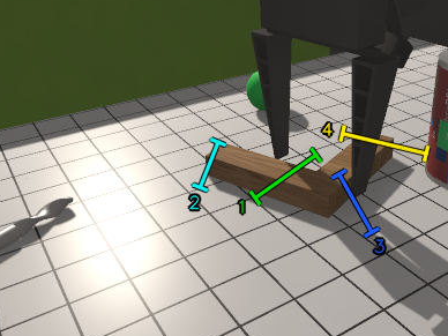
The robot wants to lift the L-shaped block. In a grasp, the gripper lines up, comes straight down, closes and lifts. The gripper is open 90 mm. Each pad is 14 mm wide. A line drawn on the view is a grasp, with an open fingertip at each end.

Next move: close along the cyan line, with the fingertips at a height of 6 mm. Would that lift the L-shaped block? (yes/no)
no
